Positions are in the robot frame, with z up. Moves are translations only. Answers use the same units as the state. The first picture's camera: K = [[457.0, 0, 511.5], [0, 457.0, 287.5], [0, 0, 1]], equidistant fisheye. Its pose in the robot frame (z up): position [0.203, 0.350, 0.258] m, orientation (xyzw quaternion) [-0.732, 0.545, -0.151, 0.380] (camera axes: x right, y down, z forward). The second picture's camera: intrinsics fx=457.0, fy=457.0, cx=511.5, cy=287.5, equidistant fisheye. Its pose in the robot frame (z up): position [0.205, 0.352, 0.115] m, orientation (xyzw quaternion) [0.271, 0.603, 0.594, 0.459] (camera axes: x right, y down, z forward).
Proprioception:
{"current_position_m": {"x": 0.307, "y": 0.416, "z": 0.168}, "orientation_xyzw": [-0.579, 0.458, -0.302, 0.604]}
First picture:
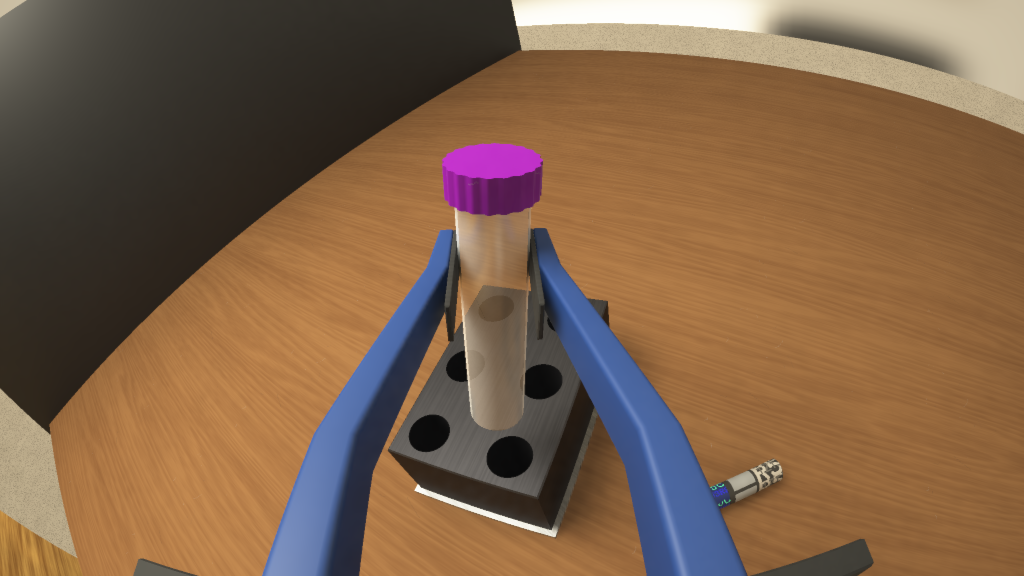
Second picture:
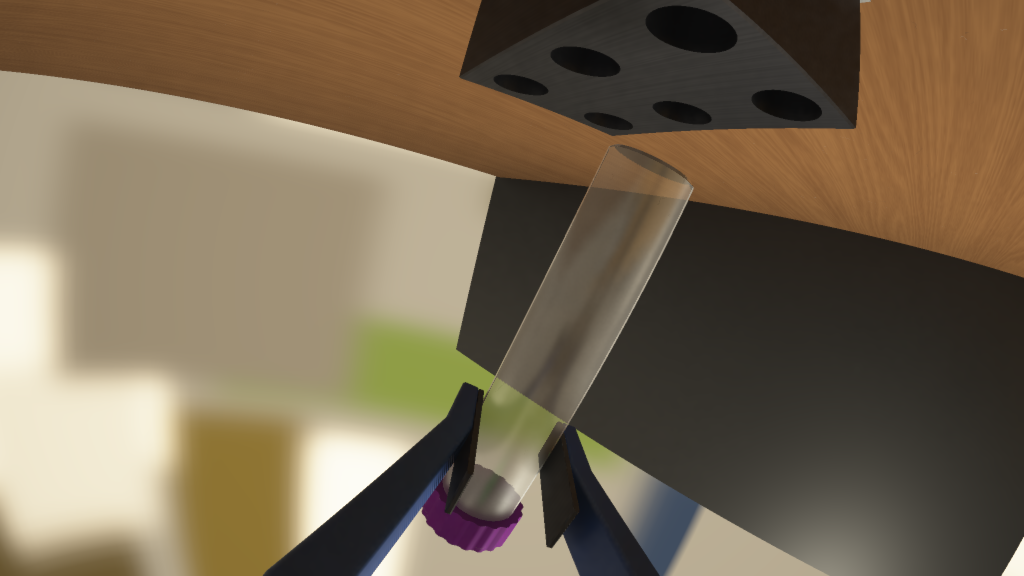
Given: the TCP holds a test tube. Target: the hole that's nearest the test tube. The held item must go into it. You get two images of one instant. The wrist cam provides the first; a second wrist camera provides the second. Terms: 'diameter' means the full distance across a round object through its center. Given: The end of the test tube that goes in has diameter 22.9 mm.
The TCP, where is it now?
{"x": 0.307, "y": 0.416, "z": 0.168}

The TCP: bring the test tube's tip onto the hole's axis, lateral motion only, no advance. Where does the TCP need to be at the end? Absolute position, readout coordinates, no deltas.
{"x": 0.302, "y": 0.416, "z": 0.168}

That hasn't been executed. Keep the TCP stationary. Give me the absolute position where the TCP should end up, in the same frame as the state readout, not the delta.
{"x": 0.307, "y": 0.416, "z": 0.168}
